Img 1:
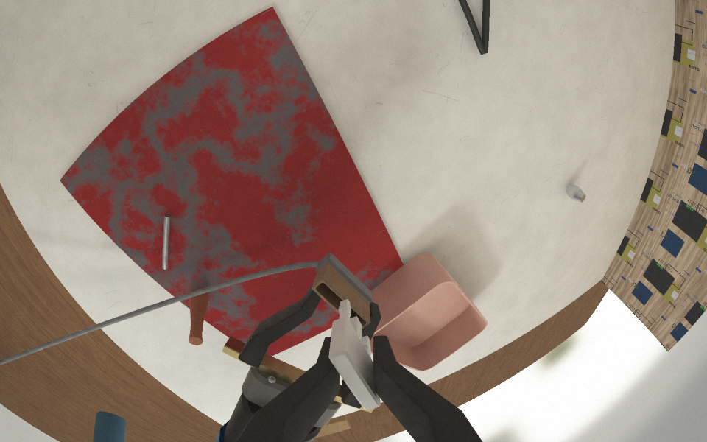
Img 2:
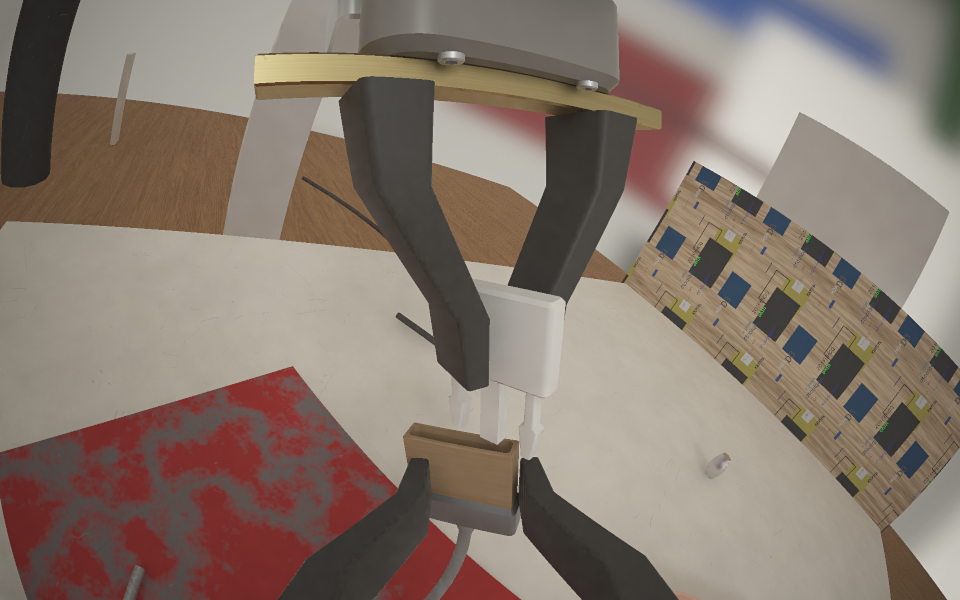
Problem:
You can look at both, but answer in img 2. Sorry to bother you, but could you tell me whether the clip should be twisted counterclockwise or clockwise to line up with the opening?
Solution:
Counterclockwise

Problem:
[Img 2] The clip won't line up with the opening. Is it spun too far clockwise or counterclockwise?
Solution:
It's spun 20° too far clockwise.

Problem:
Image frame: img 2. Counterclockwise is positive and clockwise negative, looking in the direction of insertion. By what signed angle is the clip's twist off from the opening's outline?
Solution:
-20°

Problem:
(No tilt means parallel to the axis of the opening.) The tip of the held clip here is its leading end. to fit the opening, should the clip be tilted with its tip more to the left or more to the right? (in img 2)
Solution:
right

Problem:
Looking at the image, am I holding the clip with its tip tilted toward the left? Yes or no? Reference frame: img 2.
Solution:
Yes

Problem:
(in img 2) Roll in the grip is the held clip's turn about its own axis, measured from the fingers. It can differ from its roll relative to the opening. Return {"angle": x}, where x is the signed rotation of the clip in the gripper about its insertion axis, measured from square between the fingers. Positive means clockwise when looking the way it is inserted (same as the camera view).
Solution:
{"angle": -23}

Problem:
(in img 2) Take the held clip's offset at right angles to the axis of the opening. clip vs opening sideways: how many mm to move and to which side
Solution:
9.4 mm, left

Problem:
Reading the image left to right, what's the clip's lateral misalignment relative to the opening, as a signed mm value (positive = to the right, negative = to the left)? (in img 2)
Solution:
+9.4 mm

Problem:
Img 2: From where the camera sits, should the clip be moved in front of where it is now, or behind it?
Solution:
behind
